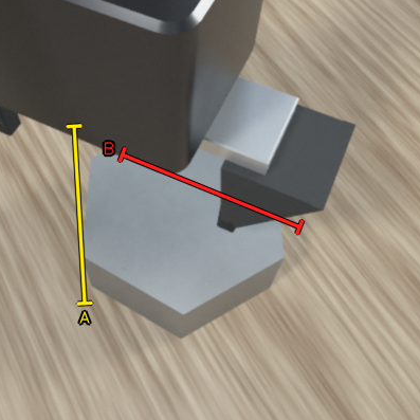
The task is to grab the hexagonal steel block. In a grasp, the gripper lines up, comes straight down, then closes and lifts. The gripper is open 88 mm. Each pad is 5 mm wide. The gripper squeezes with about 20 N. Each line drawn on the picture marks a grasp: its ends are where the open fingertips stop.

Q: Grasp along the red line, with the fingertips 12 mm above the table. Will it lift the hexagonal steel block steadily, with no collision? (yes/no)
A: no
